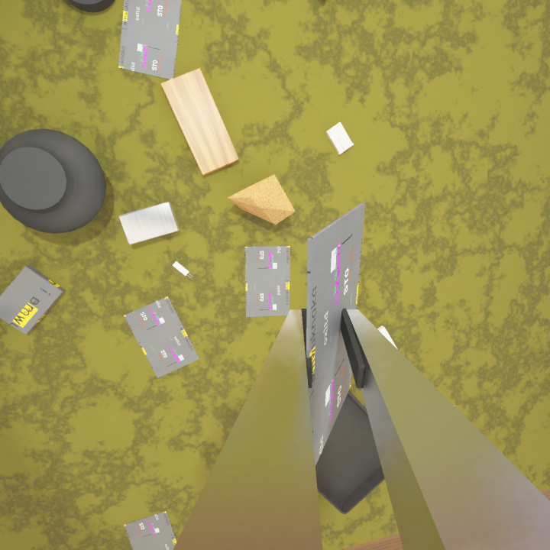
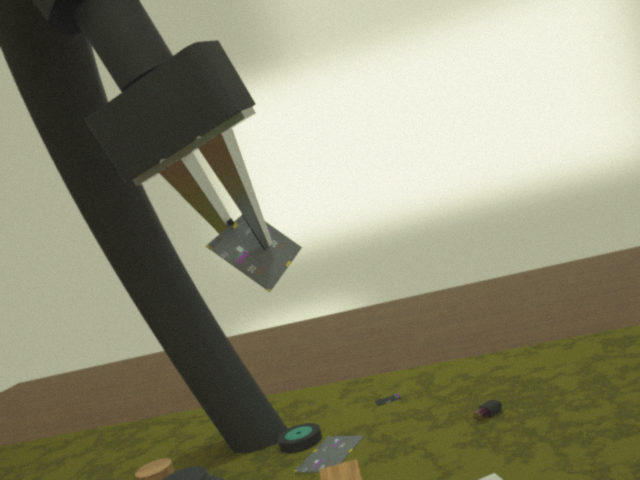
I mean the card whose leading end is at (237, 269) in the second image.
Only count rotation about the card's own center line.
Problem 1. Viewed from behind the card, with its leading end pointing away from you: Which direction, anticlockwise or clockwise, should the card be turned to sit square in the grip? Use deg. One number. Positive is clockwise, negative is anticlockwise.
-25
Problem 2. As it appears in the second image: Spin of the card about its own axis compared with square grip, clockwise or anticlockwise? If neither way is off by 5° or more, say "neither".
Anticlockwise
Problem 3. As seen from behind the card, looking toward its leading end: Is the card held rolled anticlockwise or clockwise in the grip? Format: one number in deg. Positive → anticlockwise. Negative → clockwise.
-25
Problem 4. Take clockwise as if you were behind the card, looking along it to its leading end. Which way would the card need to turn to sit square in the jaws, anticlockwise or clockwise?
Anticlockwise
